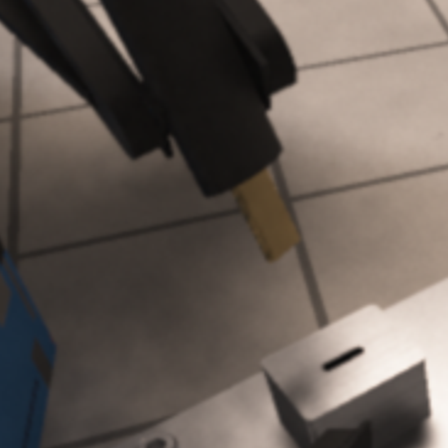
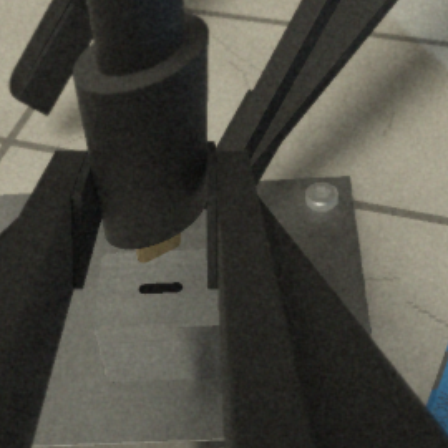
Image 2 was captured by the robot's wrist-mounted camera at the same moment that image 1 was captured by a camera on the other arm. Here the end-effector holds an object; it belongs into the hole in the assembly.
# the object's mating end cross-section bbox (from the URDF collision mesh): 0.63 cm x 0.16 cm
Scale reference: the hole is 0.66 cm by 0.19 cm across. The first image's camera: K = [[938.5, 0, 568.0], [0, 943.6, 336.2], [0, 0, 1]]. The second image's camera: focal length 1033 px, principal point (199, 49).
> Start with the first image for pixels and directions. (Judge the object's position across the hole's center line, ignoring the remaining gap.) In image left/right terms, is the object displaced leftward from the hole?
Yes
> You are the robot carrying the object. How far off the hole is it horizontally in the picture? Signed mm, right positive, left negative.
-4 mm
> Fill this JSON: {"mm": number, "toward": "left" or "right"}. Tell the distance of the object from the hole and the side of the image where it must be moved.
{"mm": 4, "toward": "right"}
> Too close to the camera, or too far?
Too far.
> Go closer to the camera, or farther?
Closer.
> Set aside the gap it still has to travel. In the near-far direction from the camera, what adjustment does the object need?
Move it nearer the camera.
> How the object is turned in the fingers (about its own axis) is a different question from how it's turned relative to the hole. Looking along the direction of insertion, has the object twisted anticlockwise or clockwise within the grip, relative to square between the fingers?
anticlockwise
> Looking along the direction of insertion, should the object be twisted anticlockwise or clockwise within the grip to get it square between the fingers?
clockwise
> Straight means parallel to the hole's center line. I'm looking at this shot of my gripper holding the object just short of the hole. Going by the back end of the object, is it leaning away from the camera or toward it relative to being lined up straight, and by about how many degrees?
Away from the camera, 17°
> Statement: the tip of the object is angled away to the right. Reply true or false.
true
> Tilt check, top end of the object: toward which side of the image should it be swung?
Right
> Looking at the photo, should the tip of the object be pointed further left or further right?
It should be pointed further left.
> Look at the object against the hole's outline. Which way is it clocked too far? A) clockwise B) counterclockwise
B
